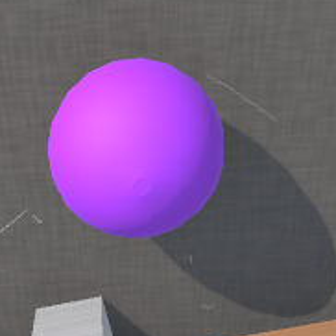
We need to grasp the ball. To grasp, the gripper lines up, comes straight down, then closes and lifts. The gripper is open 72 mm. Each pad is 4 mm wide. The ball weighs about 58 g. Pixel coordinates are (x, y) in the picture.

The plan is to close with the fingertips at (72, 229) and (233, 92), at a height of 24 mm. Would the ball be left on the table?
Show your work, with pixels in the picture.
Way in: clear.
The fingers overlap it by 32 mm from their tips.
Width at the pads: 55 mm
Once gripped, the pads press on it about 20° from head-on.
Weight: about 58 g
Center of mass: (135, 151), 8 mm horizontally from the middle of where it's gripped
The pads can hold that.
Answer: No
